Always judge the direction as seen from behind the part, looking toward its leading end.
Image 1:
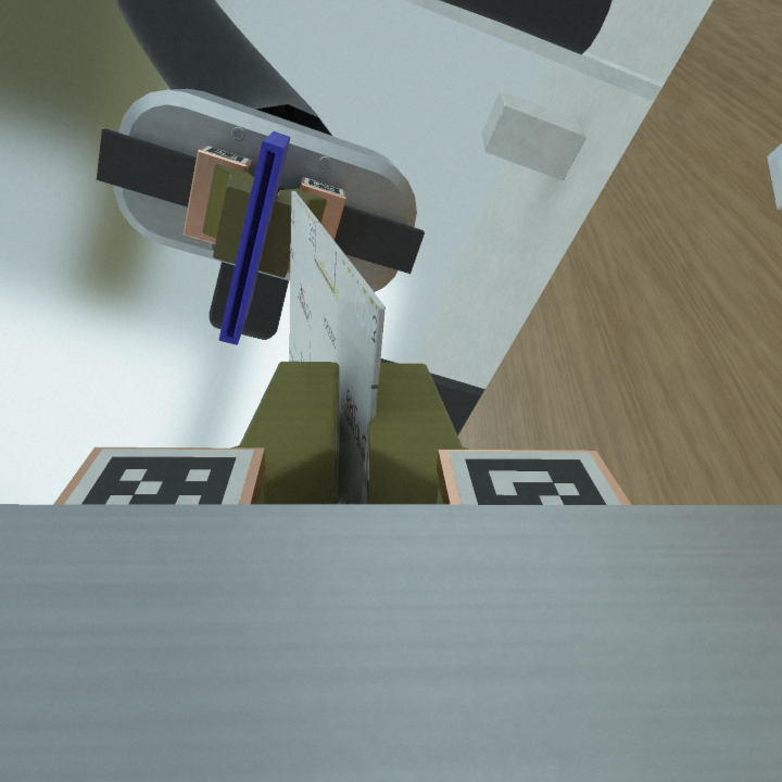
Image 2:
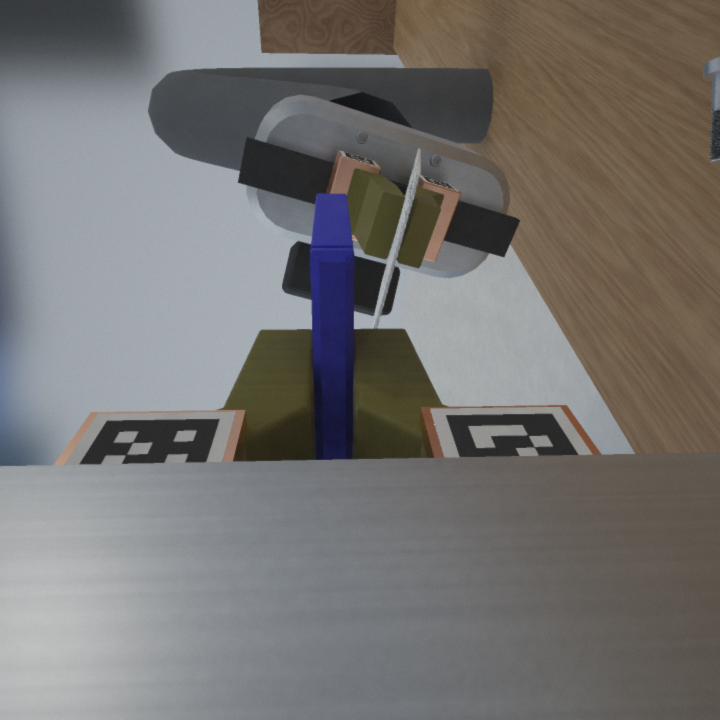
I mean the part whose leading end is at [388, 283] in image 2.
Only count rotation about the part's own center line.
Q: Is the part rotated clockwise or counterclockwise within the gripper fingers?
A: clockwise
